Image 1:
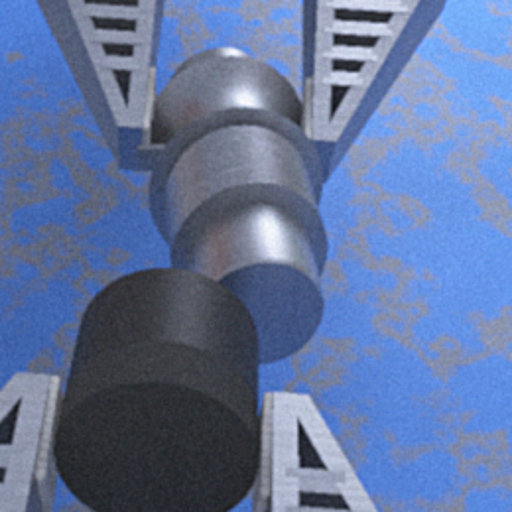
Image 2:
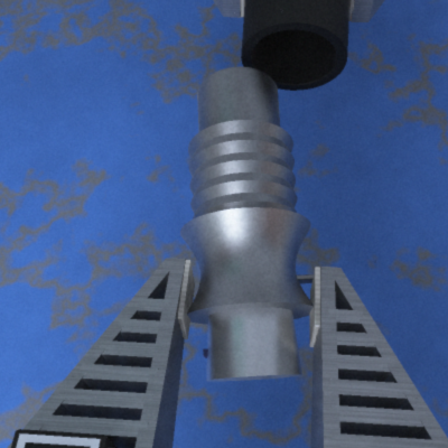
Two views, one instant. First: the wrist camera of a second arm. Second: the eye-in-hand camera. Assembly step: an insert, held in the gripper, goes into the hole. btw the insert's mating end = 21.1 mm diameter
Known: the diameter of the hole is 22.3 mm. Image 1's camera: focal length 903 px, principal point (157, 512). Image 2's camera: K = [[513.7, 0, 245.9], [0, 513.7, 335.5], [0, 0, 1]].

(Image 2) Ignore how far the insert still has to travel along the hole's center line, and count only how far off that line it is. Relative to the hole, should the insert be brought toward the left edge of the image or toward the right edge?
It should be brought toward the right edge.

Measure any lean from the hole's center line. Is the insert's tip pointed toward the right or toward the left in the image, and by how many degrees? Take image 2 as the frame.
Toward the left, 7°

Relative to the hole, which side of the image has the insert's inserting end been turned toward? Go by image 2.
Left
